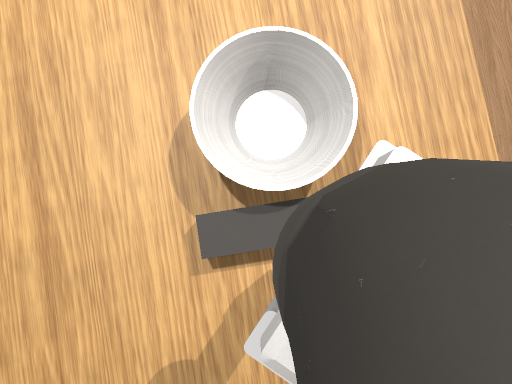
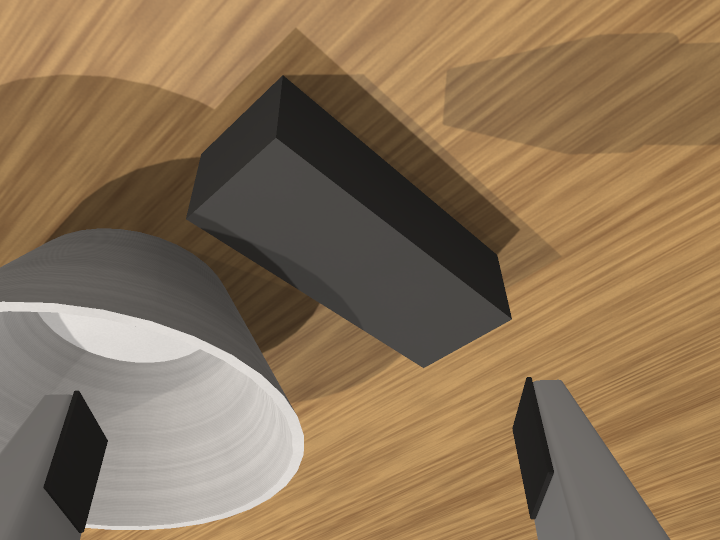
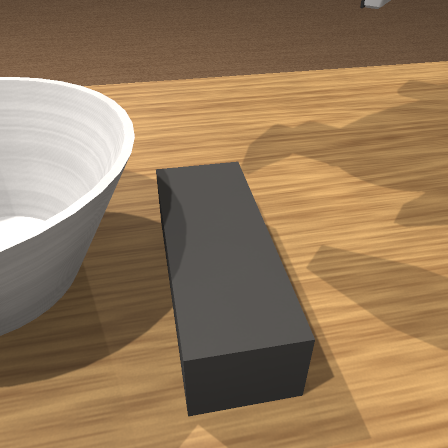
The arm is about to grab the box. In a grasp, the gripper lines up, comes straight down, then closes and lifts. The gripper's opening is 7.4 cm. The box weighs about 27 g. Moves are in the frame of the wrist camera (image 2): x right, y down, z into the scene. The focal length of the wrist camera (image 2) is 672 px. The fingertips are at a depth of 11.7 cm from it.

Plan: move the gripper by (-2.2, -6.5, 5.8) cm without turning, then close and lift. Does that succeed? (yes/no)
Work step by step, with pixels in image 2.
Open fingertips: (99, 119) and (382, 111)
Their height above the table: 1.4 cm
Way in: clear.
The fingers overlap it by 1.6 cm from their tips.
They meet a corner or a slope.
That's too steep for friction to hold.
Answer: no

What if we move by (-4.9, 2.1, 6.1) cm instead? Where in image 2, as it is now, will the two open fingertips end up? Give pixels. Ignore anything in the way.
(0, 446) and (278, 438)

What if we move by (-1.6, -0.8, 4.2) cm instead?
(95, 344) and (408, 334)

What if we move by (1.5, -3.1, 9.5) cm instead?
(261, 251) and (496, 244)

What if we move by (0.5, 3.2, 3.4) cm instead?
(175, 526) and (504, 517)

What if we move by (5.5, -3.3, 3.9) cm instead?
(396, 239) and (714, 230)
